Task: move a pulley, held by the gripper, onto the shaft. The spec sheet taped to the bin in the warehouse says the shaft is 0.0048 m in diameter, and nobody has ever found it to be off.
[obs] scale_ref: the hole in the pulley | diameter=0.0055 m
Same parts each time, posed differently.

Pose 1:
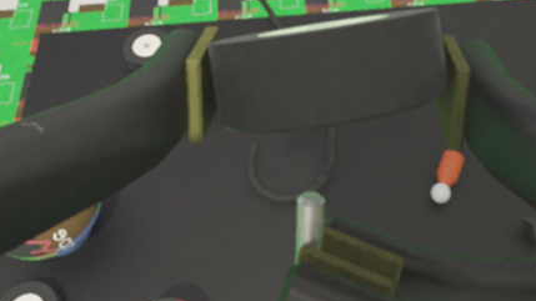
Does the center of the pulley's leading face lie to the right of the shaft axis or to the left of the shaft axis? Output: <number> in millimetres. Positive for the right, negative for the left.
3.7
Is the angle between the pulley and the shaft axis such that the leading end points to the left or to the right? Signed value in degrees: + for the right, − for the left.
10.8
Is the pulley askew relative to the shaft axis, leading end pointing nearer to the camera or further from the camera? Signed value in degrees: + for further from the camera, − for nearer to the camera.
-12.0
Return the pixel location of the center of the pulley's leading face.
[335, 106]
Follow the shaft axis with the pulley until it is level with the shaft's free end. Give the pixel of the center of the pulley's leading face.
[332, 196]

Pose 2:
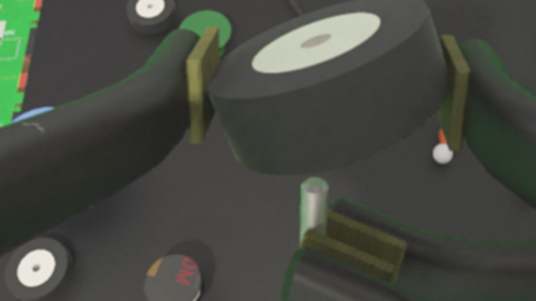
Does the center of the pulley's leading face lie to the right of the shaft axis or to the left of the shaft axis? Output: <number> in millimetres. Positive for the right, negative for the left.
4.3
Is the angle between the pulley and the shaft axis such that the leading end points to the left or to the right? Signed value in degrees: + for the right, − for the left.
20.8
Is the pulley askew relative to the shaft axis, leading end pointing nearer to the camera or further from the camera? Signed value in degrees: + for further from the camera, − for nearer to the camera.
-0.8
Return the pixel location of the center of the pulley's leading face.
[342, 113]
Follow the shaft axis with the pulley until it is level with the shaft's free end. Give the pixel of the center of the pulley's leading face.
[339, 179]

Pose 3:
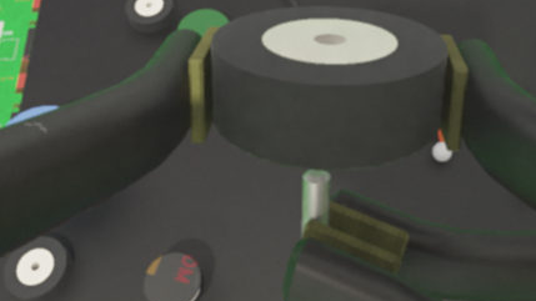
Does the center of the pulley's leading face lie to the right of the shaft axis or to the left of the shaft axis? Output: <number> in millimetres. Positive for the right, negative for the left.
1.5
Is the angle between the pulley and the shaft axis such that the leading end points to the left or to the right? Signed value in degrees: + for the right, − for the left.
0.0
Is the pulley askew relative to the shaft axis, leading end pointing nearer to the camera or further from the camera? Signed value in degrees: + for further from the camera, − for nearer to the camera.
0.0
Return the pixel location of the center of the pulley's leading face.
[327, 115]
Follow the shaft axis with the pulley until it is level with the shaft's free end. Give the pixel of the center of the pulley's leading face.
[325, 169]

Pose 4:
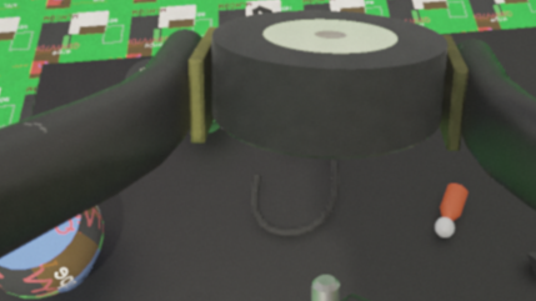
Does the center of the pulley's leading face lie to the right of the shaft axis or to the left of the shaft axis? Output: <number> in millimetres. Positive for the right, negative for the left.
-0.9
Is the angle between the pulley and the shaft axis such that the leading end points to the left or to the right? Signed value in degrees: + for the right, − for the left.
-0.4
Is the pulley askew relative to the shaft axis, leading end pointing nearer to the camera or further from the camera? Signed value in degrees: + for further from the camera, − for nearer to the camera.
0.7
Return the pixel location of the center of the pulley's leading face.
[327, 112]
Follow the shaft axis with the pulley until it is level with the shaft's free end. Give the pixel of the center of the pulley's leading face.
[321, 266]

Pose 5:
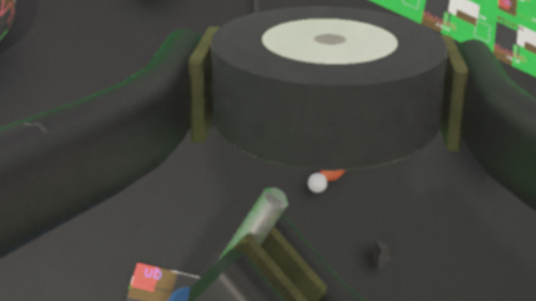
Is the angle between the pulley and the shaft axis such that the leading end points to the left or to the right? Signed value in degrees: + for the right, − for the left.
28.5
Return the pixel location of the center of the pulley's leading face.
[327, 115]
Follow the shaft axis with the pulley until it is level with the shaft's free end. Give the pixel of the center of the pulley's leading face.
[281, 184]

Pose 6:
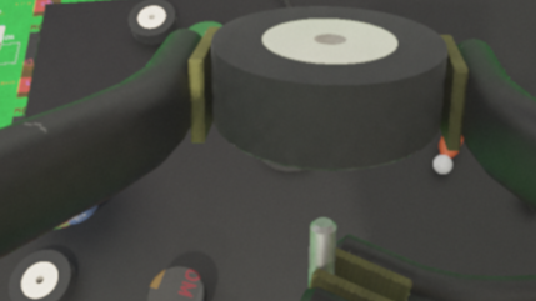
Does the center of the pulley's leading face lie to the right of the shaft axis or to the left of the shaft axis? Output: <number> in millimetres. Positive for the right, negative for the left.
0.0
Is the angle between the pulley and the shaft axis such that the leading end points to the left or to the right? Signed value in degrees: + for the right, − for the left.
0.0
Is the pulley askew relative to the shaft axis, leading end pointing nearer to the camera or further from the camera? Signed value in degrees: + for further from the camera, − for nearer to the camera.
0.0
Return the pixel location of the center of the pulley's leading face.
[327, 115]
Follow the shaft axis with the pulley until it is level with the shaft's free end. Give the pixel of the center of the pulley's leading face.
[323, 222]

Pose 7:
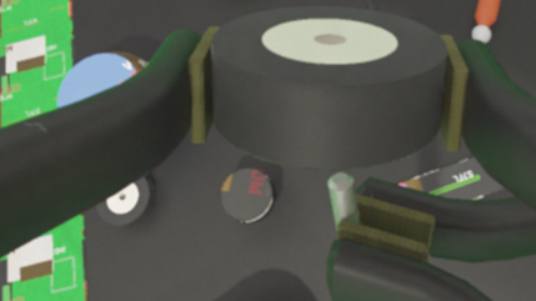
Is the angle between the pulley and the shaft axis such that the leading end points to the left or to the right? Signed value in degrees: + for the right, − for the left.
-11.2
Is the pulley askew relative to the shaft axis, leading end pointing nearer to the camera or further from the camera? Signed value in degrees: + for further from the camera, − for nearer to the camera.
-10.3
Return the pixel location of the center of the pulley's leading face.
[327, 115]
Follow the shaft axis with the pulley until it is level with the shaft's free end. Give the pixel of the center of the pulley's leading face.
[340, 186]

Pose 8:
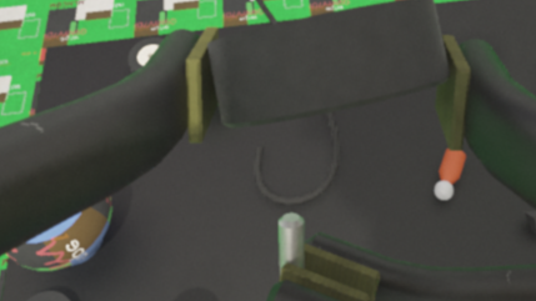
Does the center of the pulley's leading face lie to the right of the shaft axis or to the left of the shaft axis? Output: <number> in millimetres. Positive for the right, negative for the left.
8.6
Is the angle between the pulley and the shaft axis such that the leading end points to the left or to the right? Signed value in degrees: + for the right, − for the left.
10.7
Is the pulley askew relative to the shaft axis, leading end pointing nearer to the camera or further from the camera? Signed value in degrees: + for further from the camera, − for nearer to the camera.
-17.9
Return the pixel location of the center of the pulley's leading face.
[337, 102]
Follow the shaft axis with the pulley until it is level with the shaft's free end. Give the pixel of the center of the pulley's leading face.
[338, 238]
